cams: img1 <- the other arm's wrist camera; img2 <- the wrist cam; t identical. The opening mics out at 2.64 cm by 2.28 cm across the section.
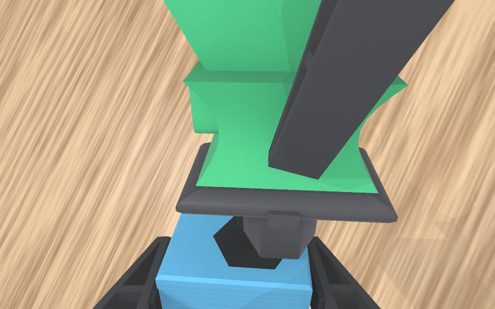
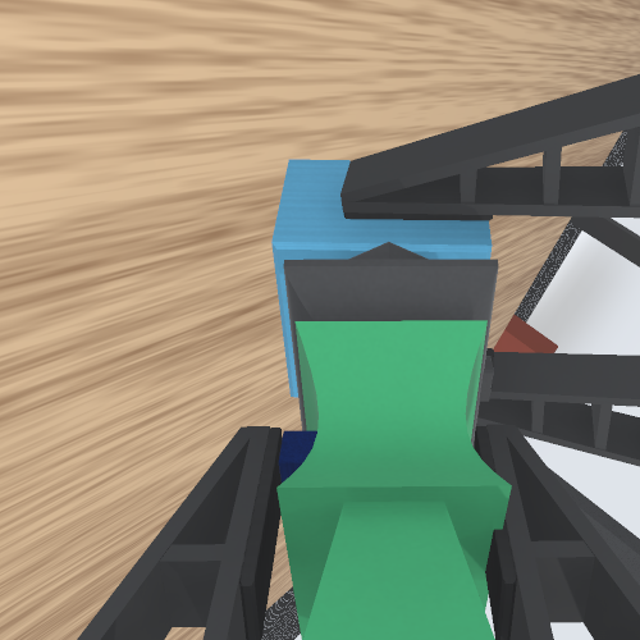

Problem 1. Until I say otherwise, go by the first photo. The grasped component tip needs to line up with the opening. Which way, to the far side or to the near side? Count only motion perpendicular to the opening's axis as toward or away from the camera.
Near side

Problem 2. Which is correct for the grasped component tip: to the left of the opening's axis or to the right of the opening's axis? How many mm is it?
Right, 7.9 mm

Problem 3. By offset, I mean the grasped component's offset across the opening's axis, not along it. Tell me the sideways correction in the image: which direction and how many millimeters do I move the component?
Left, 7.9 mm

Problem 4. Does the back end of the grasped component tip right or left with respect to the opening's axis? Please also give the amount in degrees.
Left, 1°

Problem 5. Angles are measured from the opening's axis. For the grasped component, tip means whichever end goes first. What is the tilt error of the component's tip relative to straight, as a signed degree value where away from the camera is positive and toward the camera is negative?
+2°

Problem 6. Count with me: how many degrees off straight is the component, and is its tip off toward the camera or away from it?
2 degrees, away from the camera.

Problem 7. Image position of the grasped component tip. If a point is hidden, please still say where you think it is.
(278, 234)

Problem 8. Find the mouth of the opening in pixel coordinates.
(253, 238)

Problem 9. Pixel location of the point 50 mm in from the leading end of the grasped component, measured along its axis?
(288, 83)

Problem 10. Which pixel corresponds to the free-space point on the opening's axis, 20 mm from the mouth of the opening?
(255, 187)

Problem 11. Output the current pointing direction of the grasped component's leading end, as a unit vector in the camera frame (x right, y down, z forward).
[0.01, 0.85, 0.53]

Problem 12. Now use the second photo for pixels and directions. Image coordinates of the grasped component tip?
(388, 285)

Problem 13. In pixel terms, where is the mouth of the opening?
(397, 314)

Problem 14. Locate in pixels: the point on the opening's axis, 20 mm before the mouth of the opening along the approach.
(396, 396)

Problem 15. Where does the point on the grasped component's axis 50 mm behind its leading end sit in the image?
(392, 541)

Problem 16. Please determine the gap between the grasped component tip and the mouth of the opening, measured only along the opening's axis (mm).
0.5 mm

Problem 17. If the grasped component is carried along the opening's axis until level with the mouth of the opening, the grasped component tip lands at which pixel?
(388, 283)

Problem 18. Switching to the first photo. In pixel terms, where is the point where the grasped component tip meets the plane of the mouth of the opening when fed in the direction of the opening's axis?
(278, 235)

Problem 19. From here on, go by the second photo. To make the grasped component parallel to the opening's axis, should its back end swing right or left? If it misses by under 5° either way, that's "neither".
neither

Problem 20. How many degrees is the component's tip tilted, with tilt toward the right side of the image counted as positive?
-2°
